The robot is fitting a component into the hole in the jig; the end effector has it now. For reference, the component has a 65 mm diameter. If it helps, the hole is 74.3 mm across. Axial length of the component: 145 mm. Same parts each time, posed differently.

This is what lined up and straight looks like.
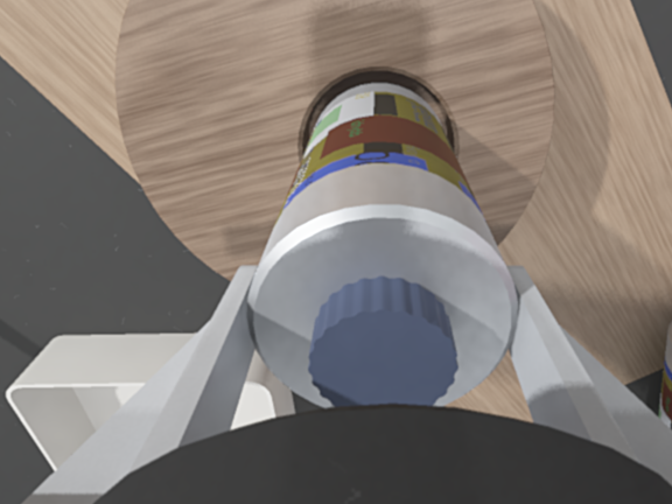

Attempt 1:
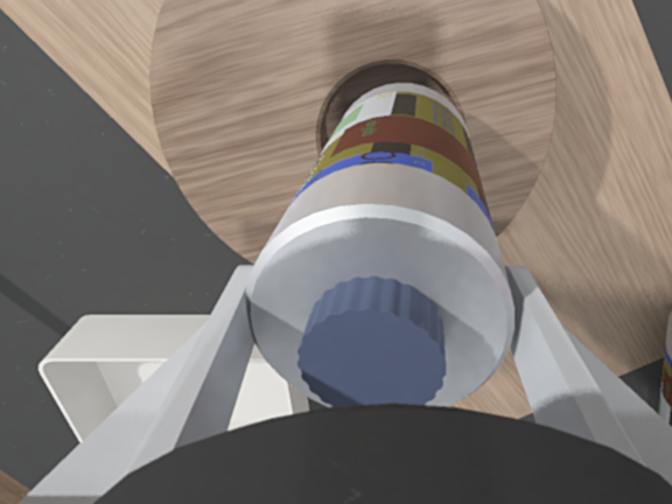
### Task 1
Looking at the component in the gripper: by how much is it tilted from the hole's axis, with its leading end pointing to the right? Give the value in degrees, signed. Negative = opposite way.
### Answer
4

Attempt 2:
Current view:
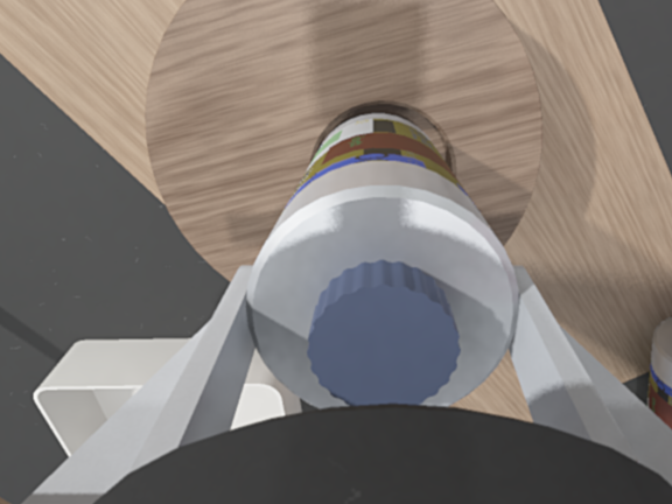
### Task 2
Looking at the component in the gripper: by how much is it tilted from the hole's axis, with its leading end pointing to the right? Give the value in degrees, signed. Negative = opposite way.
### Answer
0

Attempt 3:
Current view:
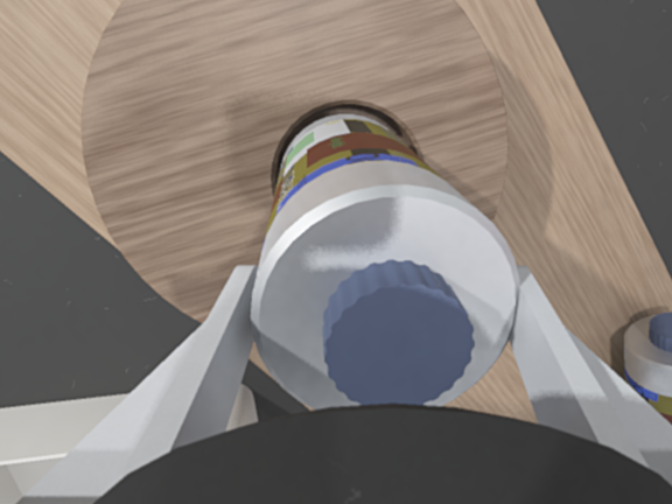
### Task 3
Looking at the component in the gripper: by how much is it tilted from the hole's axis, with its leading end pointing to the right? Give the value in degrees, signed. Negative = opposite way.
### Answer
0

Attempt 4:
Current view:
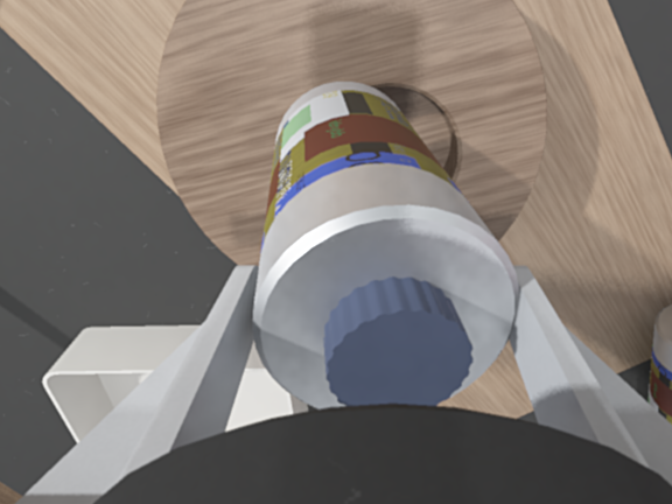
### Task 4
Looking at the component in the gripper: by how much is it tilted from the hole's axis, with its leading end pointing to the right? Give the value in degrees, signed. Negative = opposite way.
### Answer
-8

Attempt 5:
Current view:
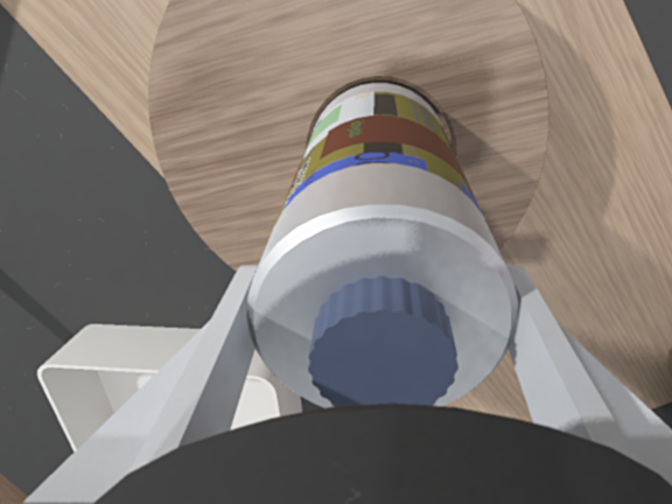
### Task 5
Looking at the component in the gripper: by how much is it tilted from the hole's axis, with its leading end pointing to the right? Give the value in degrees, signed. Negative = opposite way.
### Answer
-7

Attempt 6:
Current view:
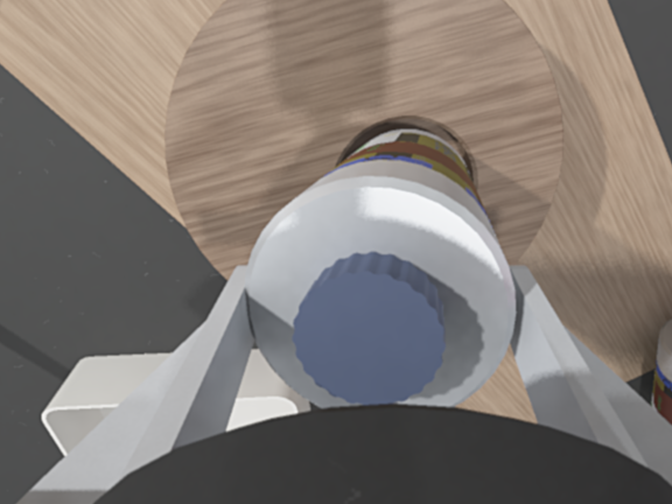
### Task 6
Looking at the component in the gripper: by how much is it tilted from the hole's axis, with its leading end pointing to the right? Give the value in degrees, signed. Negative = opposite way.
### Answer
6

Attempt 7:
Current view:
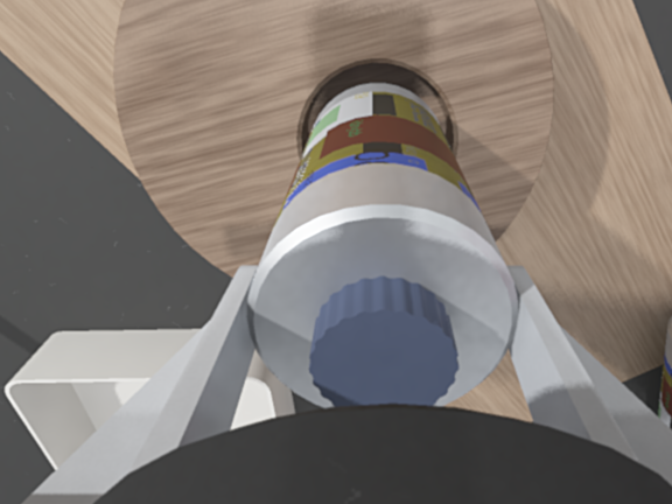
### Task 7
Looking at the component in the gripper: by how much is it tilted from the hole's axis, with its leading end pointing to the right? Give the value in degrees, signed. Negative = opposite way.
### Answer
0
